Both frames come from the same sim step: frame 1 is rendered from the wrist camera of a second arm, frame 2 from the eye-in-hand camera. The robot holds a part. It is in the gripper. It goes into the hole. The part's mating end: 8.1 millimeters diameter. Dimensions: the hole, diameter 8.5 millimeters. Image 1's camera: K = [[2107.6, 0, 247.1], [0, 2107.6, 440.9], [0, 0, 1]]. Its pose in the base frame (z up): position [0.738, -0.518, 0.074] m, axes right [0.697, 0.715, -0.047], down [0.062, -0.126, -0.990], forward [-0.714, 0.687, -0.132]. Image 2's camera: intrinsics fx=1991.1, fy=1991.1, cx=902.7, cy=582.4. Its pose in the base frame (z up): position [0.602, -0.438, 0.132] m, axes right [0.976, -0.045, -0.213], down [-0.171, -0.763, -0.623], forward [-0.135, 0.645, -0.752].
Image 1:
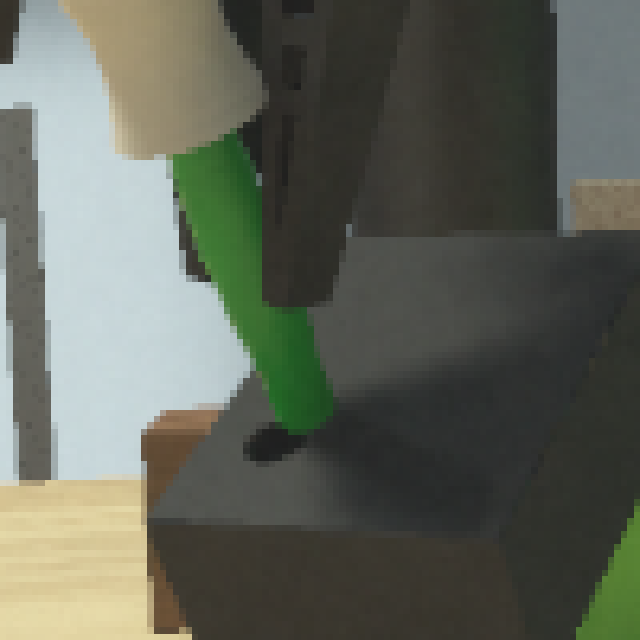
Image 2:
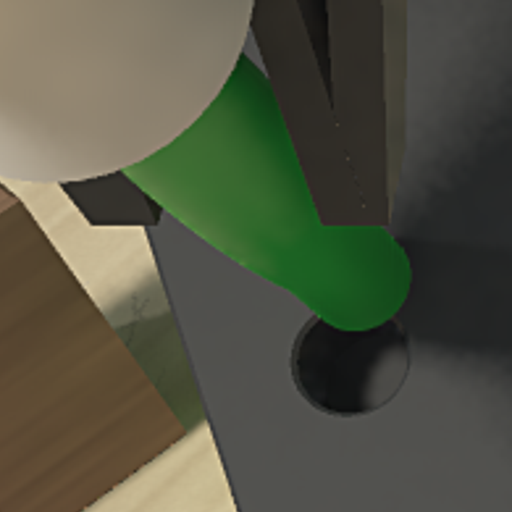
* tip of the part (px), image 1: (309, 415)
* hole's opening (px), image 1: (275, 441)
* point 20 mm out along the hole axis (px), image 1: (229, 315)
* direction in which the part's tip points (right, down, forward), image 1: [0.33, 0.79, 0.51]
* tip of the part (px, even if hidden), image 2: (362, 283)
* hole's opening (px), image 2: (350, 358)
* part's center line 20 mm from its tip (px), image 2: (257, 183)
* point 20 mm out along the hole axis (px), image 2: (257, 266)
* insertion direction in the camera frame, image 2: [0.04, 0.19, 0.98]
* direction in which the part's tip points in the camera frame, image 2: [0.08, 0.18, 0.98]
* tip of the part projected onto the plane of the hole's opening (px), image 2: (363, 284)
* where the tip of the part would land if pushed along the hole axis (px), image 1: (309, 417)

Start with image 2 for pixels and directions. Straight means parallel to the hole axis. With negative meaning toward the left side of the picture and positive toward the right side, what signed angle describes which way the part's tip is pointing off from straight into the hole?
+2.6°

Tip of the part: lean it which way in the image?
Left

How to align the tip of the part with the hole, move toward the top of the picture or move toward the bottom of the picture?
down

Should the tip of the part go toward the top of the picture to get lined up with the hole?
no

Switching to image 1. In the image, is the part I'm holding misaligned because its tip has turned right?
Yes
